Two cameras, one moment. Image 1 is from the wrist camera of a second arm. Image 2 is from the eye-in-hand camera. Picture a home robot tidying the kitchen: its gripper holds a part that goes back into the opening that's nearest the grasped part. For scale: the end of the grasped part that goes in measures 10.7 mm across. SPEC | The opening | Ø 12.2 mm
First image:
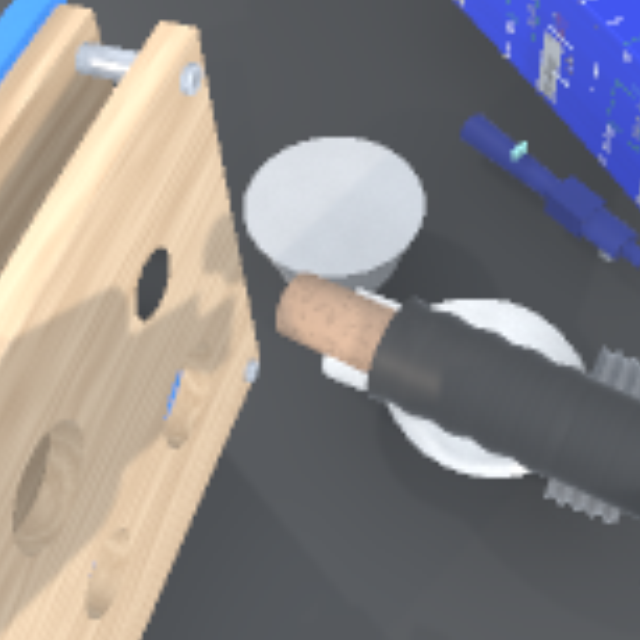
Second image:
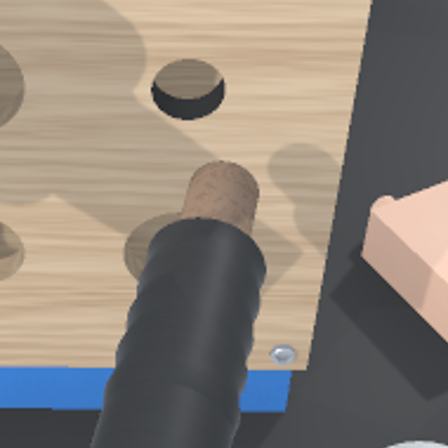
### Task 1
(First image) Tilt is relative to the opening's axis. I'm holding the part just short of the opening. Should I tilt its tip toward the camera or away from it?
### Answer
Toward the camera.
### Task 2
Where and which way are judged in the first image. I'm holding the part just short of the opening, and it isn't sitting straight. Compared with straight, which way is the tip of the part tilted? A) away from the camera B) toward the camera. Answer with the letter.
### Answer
A
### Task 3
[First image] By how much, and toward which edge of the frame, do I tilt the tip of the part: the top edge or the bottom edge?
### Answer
8.4° toward the bottom edge
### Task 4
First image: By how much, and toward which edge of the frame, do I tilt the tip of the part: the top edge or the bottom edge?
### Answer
8.4° toward the bottom edge
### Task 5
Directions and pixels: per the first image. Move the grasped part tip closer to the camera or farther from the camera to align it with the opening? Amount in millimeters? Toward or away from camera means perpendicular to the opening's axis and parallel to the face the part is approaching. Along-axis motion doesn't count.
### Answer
closer, 5.2 mm
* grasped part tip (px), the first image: (292, 302)
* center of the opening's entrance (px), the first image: (153, 283)
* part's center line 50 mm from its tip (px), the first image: (588, 435)
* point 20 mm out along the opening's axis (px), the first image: (271, 316)
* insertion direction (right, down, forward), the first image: [-0.95, -0.27, 0.17]
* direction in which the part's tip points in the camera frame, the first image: [-0.87, -0.40, 0.29]
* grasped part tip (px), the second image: (224, 188)
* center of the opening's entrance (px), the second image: (188, 90)
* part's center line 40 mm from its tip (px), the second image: (177, 380)
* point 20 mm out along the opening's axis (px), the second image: (191, 166)
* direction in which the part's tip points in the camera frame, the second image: [0.17, -0.61, 0.77]
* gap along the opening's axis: 21.3 mm
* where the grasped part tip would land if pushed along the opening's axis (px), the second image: (218, 105)
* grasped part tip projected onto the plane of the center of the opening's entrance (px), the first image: (169, 269)
